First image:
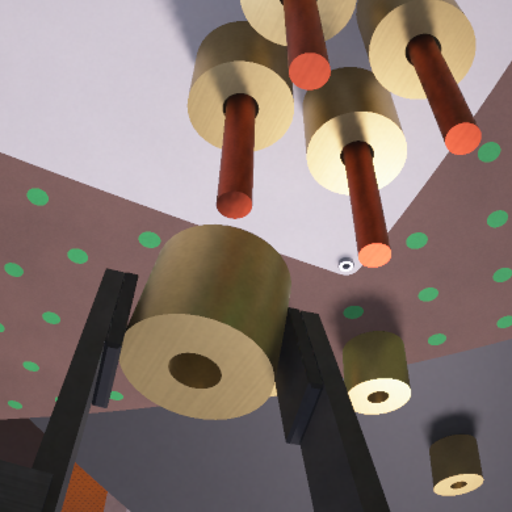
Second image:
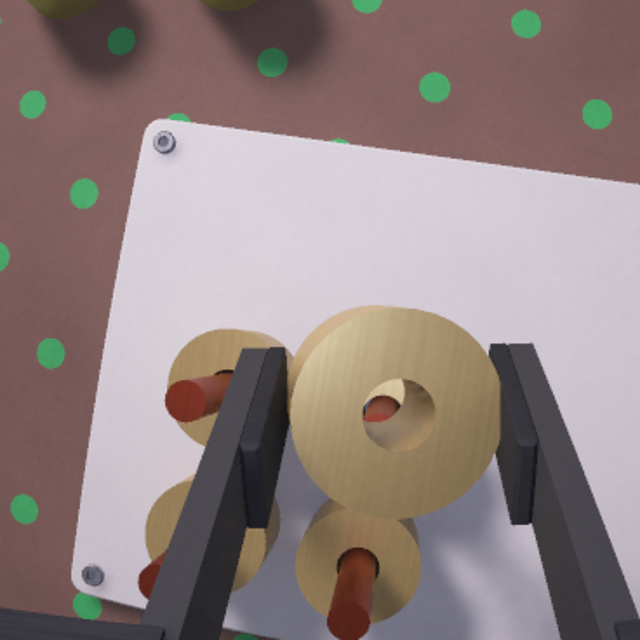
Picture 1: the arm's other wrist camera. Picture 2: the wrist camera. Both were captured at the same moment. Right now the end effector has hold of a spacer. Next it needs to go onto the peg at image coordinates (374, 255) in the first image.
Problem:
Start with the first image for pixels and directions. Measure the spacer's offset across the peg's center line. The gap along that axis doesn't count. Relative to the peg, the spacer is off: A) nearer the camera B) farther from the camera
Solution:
A
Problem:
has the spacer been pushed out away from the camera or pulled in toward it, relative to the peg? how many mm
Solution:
pulled in toward the camera, 7.7 mm
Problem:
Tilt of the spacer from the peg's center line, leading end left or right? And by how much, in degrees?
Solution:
7° right
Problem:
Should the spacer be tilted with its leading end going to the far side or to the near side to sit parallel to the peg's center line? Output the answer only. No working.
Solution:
Near side
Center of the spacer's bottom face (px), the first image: (223, 278)
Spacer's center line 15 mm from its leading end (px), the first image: (203, 342)
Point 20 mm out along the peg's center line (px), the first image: (387, 340)
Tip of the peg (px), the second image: (185, 401)
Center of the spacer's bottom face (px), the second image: (374, 392)
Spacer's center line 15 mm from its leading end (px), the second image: (391, 408)
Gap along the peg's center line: 11.2 mm
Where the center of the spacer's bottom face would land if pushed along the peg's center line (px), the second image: (376, 388)
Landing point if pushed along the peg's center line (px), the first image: (227, 233)
